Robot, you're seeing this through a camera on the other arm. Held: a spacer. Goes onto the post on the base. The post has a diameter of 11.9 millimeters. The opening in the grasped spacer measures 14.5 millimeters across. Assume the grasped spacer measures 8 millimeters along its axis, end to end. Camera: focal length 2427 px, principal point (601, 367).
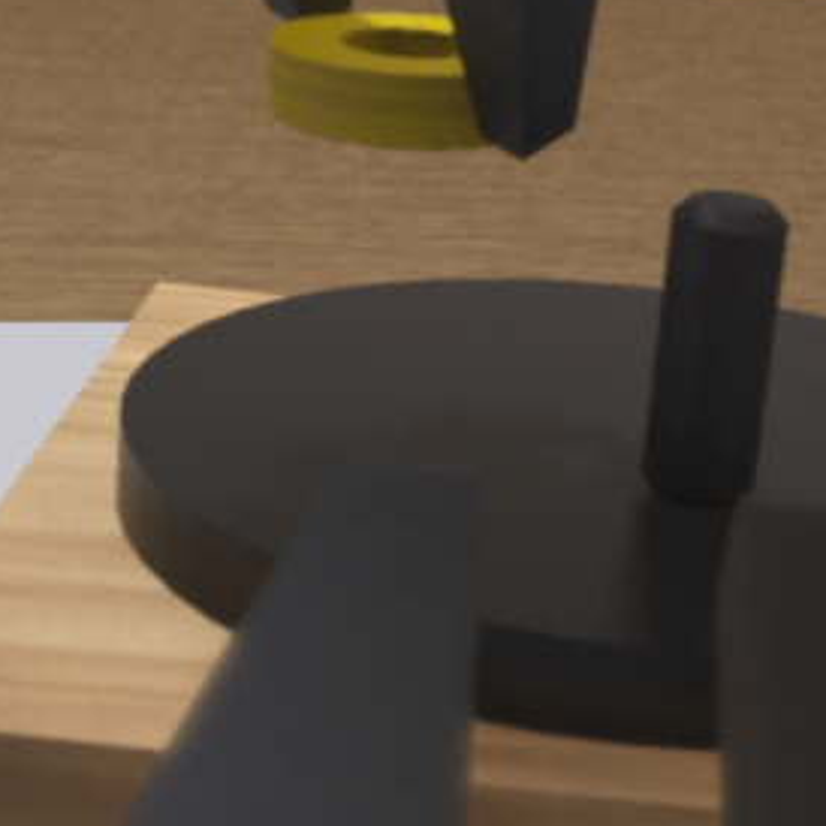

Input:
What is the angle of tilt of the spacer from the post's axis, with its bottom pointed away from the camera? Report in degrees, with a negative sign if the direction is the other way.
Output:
+1.2

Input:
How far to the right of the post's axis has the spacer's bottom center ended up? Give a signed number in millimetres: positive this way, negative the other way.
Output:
-34

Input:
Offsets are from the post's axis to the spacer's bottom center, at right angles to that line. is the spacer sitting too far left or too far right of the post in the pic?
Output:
too far left

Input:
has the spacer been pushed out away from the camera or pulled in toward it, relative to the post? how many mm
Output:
pushed out away from the camera, 11 mm

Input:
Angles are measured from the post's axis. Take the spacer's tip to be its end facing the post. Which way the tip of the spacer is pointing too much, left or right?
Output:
It points too much to the right.

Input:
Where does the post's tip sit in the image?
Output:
(732, 201)

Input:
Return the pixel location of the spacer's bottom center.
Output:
(406, 114)

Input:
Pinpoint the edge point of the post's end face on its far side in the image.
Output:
(730, 191)

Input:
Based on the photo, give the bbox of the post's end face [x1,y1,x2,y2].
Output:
[690, 190, 774, 212]

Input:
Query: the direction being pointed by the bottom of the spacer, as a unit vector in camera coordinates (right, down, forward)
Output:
[-0.07, 0.94, 0.33]

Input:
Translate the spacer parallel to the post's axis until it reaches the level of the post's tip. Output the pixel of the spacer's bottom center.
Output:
(404, 141)
